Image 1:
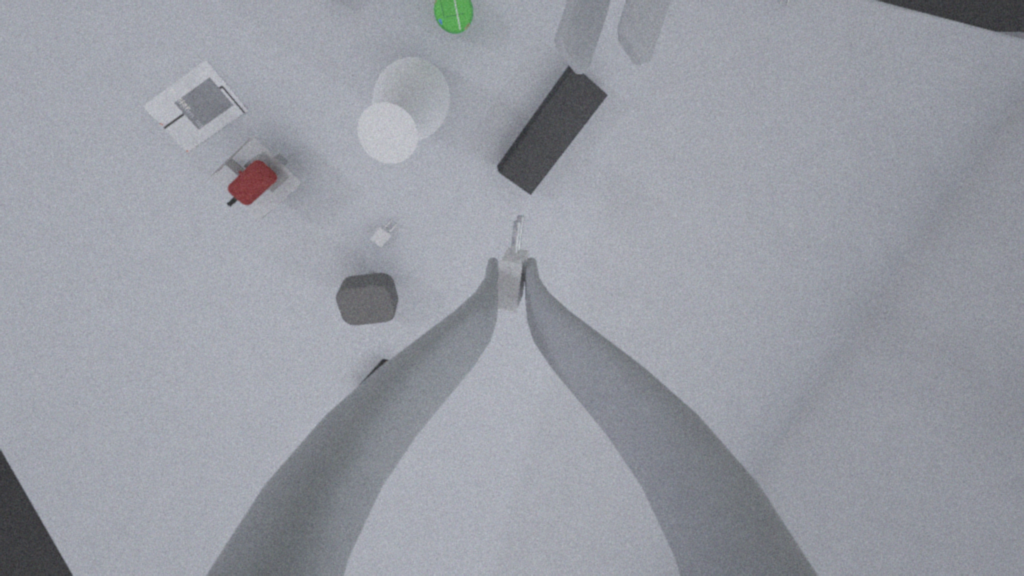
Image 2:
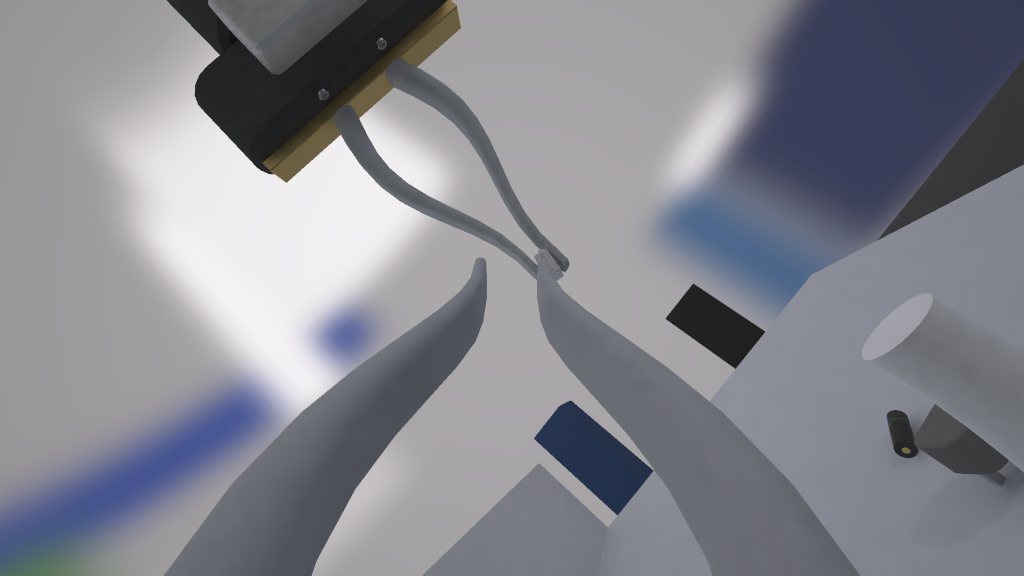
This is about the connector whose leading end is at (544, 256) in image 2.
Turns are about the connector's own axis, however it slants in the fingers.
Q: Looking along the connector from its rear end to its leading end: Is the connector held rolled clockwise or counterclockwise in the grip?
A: Counterclockwise
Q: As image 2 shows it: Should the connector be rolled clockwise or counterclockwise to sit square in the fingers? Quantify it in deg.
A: Counterclockwise, 11.1°
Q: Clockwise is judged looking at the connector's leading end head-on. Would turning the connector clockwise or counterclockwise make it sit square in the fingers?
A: Counterclockwise
